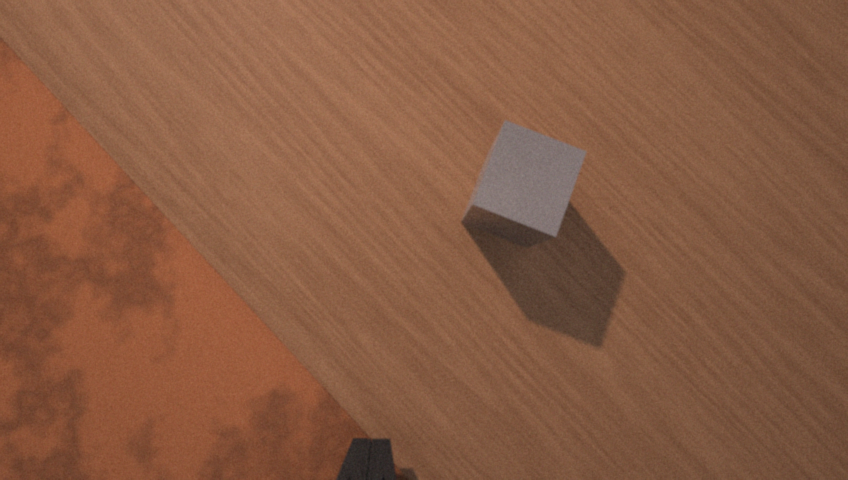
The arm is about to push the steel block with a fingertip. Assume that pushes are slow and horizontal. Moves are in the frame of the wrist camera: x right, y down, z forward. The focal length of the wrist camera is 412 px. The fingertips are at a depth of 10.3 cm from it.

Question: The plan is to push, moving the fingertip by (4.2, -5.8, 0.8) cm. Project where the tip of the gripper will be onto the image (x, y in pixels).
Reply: (529, 222)

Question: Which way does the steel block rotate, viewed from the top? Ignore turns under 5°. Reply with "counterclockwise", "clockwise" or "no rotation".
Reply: counterclockwise
